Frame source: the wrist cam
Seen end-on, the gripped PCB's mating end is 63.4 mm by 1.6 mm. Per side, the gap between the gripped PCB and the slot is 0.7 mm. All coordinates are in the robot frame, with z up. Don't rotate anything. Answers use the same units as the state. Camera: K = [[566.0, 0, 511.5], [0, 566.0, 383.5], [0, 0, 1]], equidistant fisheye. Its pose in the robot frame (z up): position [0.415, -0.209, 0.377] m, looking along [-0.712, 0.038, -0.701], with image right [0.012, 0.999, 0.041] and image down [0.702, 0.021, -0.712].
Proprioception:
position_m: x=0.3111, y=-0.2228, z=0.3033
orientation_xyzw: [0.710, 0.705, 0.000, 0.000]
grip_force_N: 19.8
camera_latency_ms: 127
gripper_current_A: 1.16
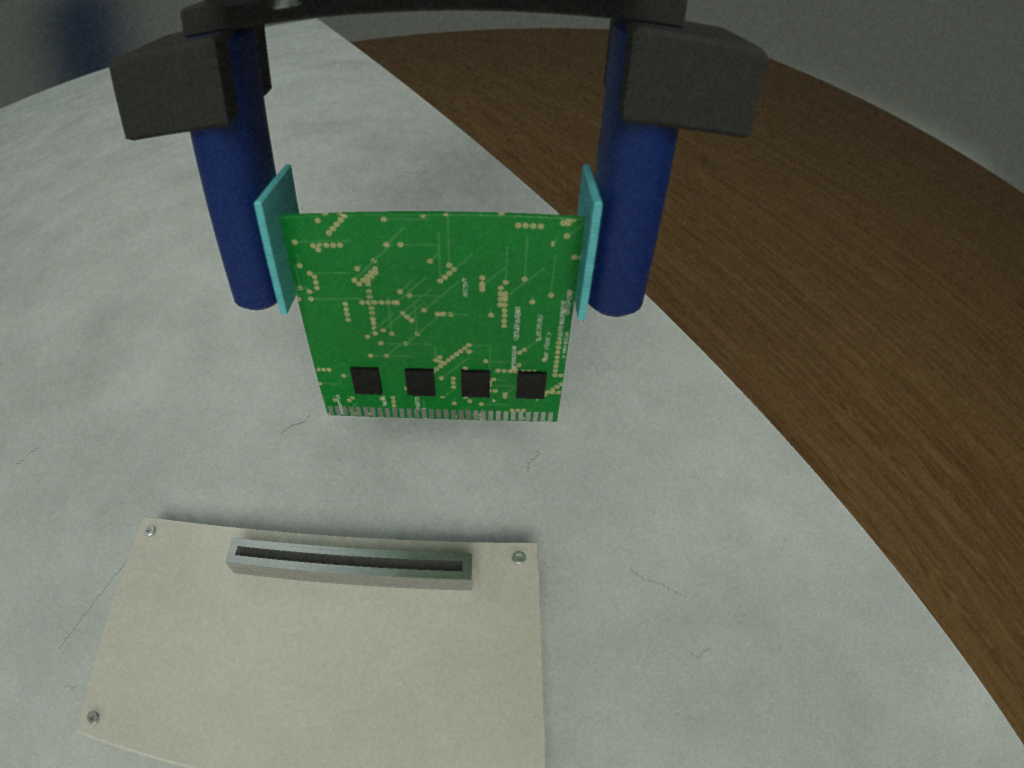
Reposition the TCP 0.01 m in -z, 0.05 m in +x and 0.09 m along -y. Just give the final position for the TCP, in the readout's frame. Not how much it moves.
x=0.3611, y=-0.3128, z=0.2933
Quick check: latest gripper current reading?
1.16 A
